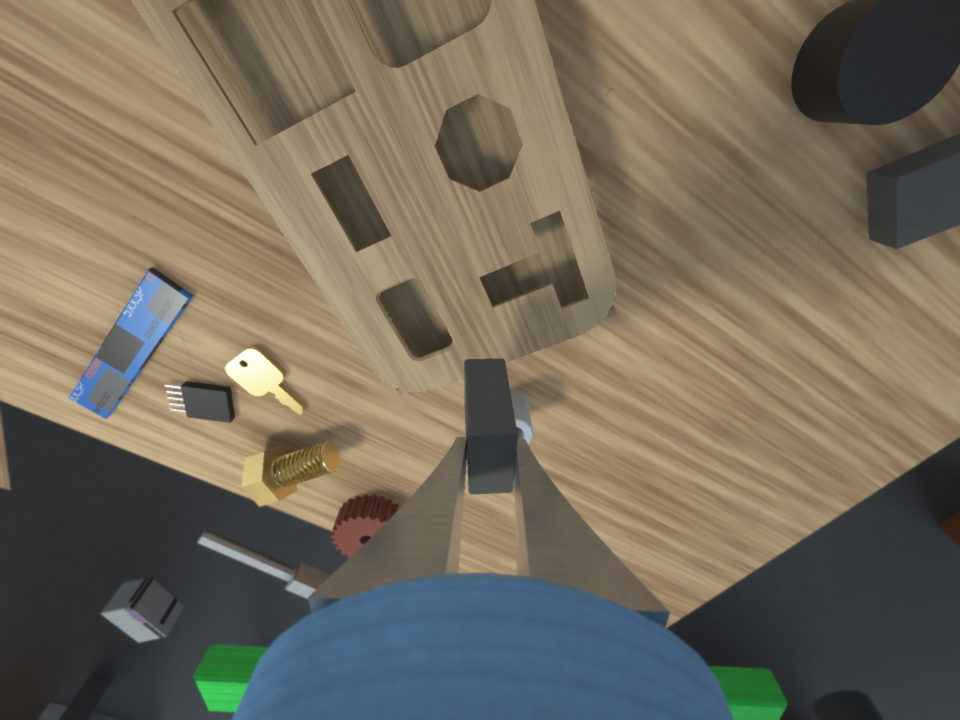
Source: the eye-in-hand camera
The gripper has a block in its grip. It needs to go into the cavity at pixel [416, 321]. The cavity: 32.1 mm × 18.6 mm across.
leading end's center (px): x=483, y=388
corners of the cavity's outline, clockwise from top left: x=375, y=294, x=418, y=276, x=455, y=345, x=414, y=361
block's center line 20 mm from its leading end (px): x=488, y=428
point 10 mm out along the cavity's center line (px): x=412, y=332
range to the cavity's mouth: 17.7 cm
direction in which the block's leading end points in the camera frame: [-0.06, -0.61, 0.79]
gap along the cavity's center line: 24 mm
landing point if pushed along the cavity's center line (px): x=483, y=356
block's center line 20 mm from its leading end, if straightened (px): x=484, y=422

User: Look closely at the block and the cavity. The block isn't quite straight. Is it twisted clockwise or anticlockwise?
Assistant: clockwise

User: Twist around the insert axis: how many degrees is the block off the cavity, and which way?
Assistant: 23.9°, clockwise

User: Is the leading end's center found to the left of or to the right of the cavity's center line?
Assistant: right

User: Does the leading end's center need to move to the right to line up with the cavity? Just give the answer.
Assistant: no

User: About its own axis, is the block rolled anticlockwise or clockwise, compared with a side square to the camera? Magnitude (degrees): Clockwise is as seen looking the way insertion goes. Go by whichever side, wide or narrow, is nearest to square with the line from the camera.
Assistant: clockwise, 5.4°

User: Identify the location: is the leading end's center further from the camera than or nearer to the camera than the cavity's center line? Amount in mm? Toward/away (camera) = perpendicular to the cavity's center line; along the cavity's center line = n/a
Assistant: further, 12 mm

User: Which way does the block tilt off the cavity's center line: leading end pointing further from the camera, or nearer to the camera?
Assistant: nearer
